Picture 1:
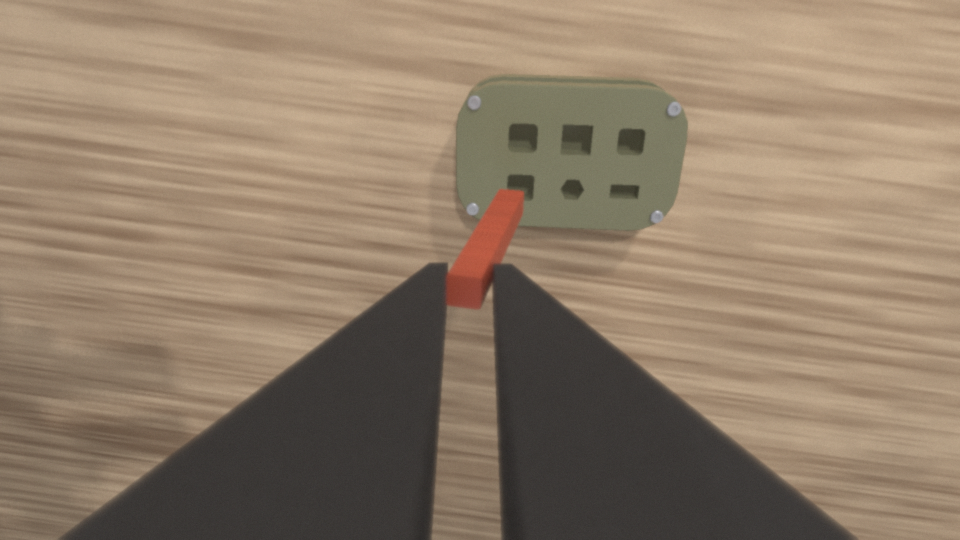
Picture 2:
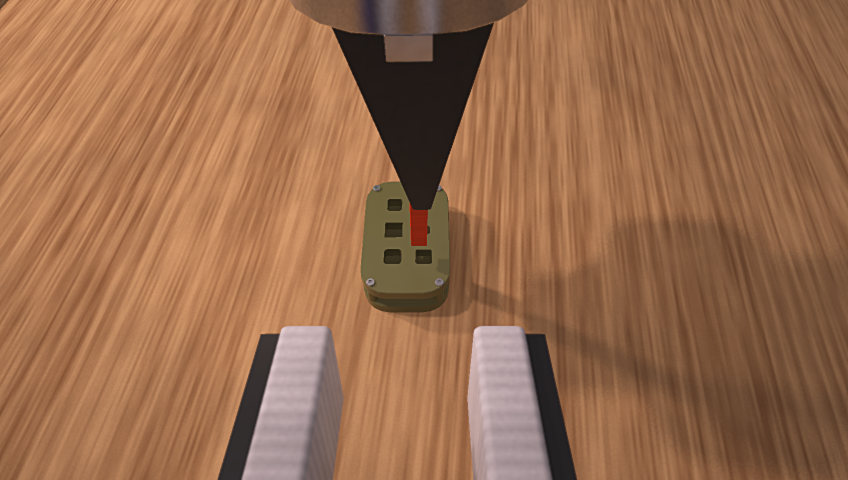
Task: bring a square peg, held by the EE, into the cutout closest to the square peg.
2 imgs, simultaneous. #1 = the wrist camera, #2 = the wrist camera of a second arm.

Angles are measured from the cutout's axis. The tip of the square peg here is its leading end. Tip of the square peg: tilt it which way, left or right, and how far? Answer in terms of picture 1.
9° to the left

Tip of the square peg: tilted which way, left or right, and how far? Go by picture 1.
9° to the right

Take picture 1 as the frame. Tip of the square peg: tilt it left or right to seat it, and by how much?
Left by 9°

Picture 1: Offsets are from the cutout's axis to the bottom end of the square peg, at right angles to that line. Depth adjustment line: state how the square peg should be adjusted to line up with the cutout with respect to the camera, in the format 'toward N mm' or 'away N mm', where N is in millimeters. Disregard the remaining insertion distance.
away 2.0 mm

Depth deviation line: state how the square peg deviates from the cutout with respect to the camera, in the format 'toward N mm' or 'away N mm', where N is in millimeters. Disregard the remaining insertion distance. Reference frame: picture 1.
toward 2.0 mm

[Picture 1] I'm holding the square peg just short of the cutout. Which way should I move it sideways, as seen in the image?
Right.
